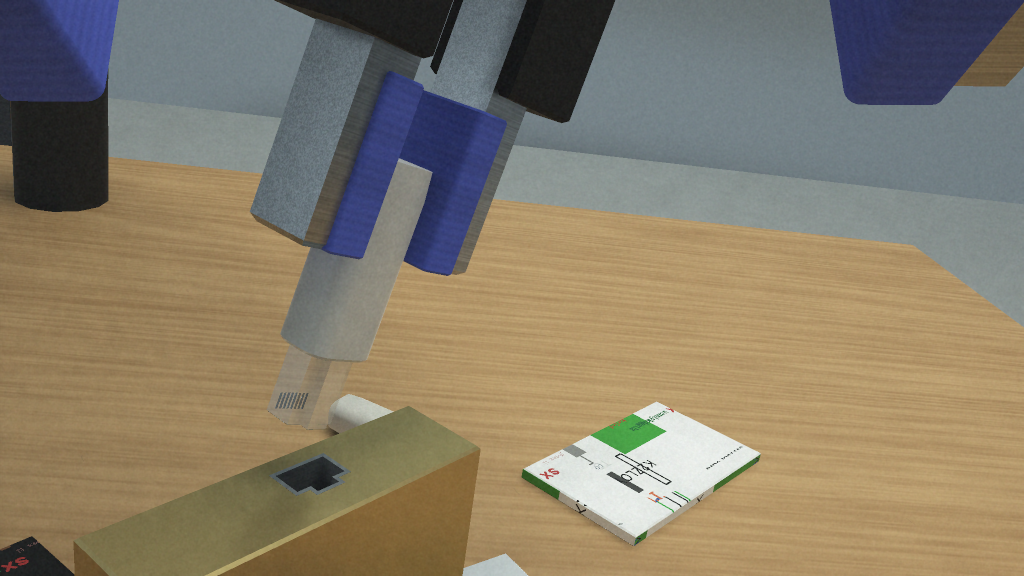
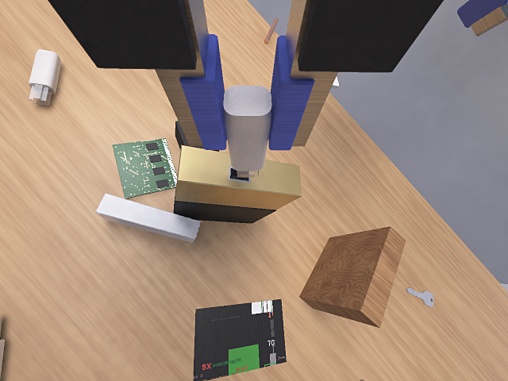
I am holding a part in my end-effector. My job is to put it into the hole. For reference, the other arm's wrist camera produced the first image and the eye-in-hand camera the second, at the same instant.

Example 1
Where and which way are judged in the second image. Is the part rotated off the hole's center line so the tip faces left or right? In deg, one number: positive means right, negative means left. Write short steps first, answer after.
Tip at [247, 172]
50 mm back along its center line: [247, 110]
If it were straight, that would be at [291, 119]
The difference has a component of 42.3 px left
At about 2.62 px/mm, that's 42.3 / 2.62 = 16.1 mm
Its rear end leans asin(16.1 / 50) = 19° that way, so its tip points right
=> 19

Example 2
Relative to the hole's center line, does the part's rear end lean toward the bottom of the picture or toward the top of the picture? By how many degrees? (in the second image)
Up, 1°

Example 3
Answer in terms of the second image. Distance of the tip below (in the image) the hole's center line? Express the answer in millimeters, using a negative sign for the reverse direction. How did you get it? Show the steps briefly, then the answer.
Tip at [247, 172], hole at [239, 174]
Gap along the axis ≈ 11.8 mm
Pushed straight in, it lands at [241, 179]
Its miss has a component of 4.9 px toward the bottom of the picture
Scale that way ≈ 1.48 px/mm
Offset = 4.9 / 1.48 = 3.3 mm
=> 3.3

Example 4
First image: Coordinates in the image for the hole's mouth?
[310, 473]

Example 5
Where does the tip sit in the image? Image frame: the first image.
[298, 418]

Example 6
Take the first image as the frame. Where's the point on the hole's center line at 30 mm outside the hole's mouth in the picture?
[319, 340]

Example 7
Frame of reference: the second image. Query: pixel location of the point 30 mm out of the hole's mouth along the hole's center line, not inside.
[257, 151]

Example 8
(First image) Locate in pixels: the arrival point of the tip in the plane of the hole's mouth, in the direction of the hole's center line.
[295, 468]
